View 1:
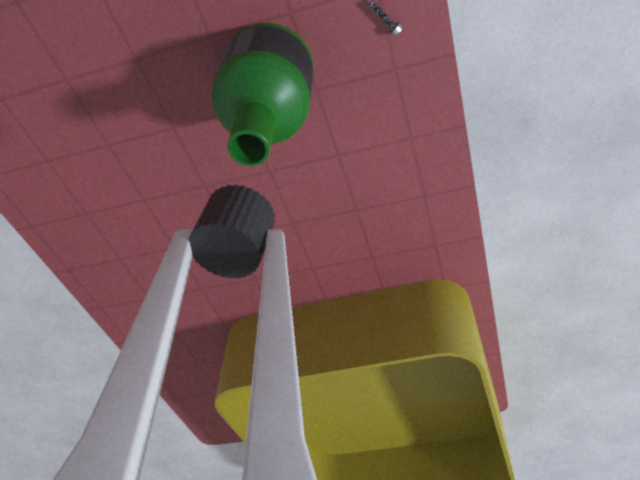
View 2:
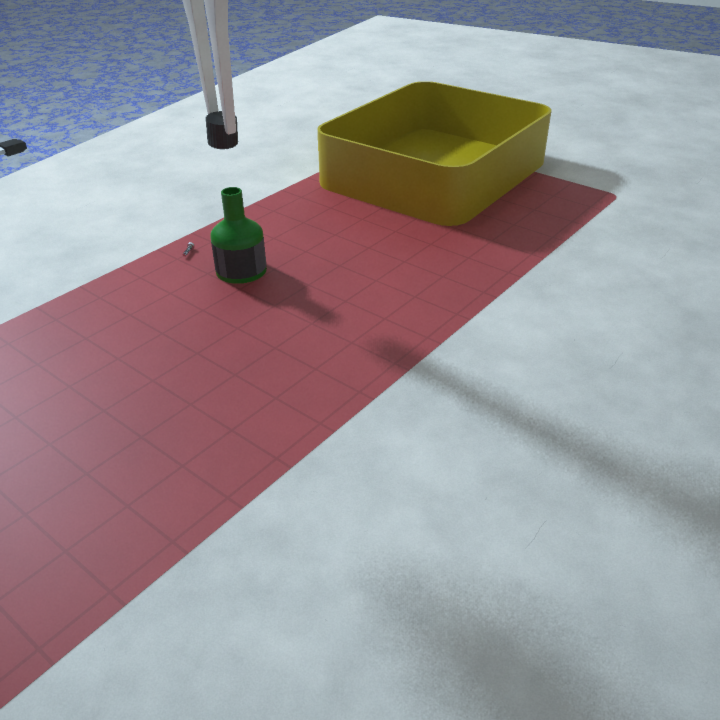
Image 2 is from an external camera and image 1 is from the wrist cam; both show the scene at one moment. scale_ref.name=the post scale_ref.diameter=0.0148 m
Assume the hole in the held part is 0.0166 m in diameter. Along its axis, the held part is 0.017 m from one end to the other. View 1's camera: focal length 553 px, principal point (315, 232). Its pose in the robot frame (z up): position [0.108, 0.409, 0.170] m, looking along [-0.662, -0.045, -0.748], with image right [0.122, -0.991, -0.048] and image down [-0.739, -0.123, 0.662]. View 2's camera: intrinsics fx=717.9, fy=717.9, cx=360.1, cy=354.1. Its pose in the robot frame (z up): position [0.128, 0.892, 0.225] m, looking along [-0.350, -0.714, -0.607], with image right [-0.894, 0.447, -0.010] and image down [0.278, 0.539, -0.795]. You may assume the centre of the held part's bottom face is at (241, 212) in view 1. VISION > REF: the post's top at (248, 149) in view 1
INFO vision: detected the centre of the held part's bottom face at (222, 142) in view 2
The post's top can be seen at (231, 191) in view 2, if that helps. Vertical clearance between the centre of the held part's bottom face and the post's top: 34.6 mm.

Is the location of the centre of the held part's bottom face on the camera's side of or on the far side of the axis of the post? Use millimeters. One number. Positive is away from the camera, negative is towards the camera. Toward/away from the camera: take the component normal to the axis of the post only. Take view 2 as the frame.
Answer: +2
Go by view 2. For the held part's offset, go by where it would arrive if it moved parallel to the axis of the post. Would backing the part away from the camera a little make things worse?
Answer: Yes
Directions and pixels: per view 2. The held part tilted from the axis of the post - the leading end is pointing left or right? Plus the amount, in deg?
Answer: Left, 3°
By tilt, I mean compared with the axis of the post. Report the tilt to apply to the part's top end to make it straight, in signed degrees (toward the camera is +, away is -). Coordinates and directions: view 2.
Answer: -7°
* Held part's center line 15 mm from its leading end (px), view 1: (226, 246)
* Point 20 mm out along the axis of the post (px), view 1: (239, 183)
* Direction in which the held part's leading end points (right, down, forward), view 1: [0.18, -0.66, 0.73]
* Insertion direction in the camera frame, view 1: [0.05, -0.66, 0.75]
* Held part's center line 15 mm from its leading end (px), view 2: (221, 121)
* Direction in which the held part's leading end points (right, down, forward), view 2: [-0.07, 0.73, 0.68]
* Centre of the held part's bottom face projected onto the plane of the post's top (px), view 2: (229, 189)
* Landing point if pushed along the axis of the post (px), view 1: (256, 148)
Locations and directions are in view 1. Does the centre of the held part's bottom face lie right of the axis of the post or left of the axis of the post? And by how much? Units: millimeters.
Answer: Right, 3 mm
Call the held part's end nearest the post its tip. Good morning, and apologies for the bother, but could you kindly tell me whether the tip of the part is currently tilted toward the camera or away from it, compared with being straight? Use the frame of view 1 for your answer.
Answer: Toward
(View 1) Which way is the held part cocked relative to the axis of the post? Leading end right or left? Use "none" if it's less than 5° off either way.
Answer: Right
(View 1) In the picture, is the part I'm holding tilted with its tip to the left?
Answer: No
